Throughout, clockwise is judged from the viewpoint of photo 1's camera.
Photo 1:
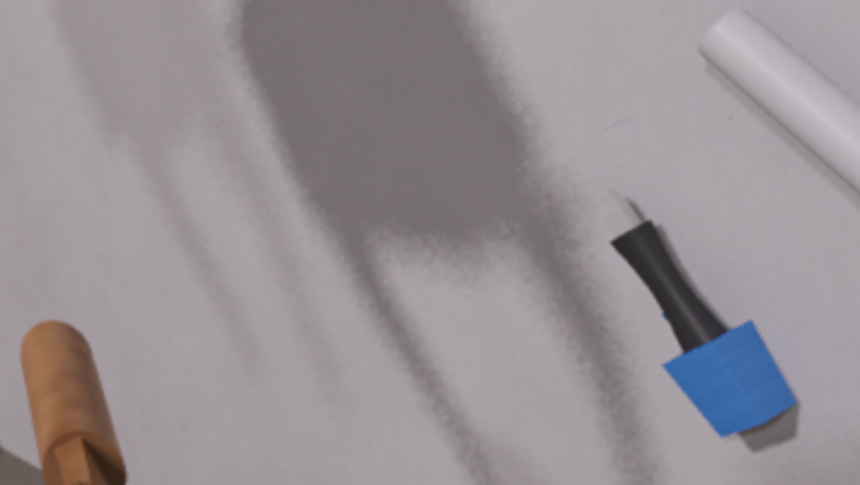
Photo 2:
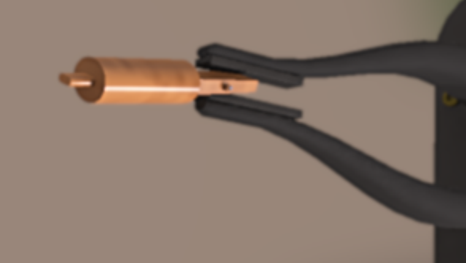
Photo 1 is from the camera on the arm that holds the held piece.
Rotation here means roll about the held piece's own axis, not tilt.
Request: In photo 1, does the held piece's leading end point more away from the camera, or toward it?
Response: away

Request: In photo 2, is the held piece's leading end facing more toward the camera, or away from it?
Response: toward

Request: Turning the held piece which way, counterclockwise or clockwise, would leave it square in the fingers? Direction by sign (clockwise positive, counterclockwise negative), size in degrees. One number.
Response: +25
